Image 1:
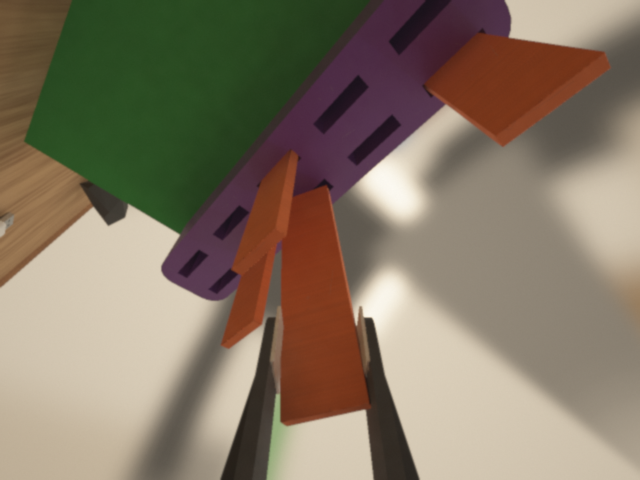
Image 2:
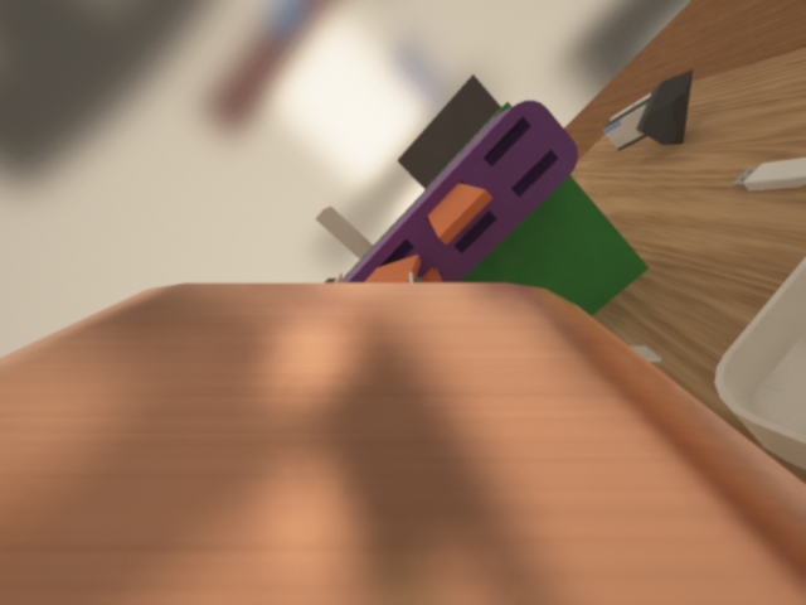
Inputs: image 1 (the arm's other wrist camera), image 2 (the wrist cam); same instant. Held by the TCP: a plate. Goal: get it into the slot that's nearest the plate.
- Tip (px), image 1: (305, 196)
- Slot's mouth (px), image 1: (311, 199)
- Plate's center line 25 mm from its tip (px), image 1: (308, 228)
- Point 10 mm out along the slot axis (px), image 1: (310, 210)
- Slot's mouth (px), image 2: (393, 259)
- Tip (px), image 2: (398, 264)
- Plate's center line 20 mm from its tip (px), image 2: (394, 271)
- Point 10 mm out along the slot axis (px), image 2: (393, 264)
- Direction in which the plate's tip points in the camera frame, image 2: [0.09, -0.26, 0.96]
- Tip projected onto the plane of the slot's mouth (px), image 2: (398, 264)
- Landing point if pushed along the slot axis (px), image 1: (305, 195)
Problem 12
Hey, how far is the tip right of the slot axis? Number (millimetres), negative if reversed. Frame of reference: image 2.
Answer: 3
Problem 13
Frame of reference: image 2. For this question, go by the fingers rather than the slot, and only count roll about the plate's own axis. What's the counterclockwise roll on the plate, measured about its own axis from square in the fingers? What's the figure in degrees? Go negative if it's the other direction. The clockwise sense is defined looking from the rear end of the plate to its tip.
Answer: 19
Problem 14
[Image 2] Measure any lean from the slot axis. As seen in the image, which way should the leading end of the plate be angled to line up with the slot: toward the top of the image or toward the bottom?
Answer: top
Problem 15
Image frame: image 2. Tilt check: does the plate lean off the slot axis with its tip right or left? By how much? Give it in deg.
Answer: 5 deg right
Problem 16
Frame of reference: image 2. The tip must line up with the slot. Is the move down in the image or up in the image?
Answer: Up
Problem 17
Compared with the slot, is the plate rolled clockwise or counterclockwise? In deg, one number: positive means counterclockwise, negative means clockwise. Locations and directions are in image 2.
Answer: -27
